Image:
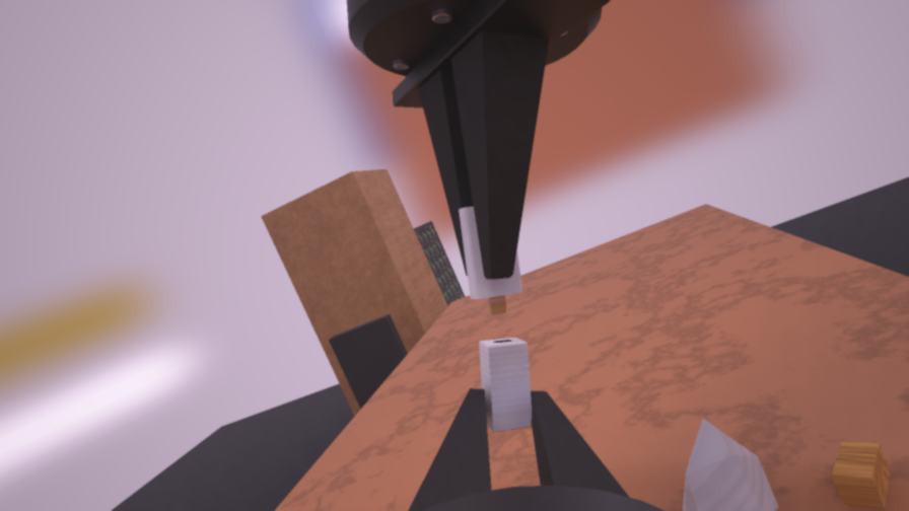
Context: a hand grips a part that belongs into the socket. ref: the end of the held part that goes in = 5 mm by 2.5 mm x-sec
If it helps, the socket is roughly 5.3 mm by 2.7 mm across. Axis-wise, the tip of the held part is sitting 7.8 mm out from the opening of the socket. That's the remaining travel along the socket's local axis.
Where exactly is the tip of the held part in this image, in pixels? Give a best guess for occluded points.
(498, 313)
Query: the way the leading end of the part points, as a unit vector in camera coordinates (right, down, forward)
[0.13, 0.99, 0.02]
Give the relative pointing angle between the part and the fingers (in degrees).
4.0 deg
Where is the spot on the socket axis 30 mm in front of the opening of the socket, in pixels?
(496, 236)
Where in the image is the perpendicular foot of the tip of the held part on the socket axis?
(501, 313)
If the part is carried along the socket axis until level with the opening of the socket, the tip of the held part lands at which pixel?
(500, 340)
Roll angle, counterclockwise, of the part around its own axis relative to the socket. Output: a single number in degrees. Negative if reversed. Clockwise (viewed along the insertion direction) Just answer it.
-1.5
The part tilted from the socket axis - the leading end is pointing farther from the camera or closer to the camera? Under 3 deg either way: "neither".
neither
